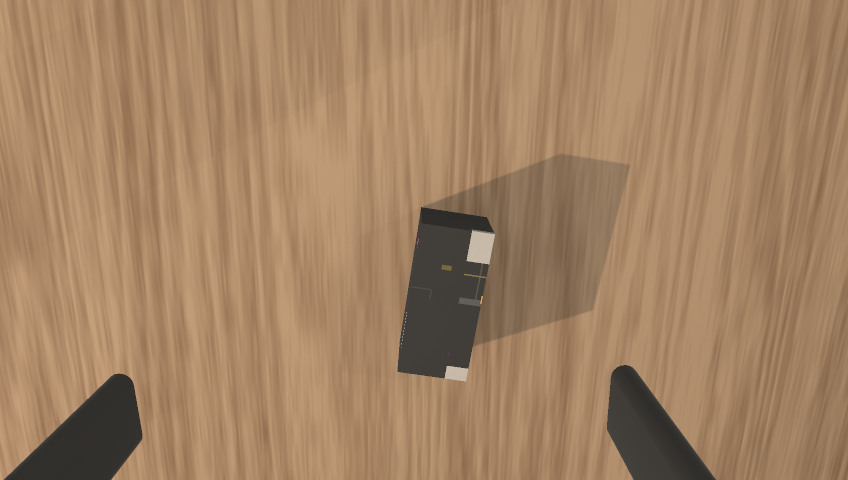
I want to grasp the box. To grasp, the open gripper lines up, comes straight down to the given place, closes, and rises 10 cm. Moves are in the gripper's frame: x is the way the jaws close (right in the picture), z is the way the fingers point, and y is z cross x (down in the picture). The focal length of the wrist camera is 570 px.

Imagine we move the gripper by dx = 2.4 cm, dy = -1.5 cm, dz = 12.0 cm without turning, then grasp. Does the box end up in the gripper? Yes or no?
No

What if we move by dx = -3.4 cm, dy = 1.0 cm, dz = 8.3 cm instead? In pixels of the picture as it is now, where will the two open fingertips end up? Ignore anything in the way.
[158, 300] and [426, 296]

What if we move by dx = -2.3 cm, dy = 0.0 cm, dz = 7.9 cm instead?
[183, 274] and [459, 269]

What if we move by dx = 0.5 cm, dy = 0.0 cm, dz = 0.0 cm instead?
[163, 408] and [632, 400]

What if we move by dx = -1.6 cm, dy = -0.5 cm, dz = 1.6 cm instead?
[97, 349] and [514, 342]

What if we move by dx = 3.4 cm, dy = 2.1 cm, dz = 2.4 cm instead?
[341, 426] and [711, 420]
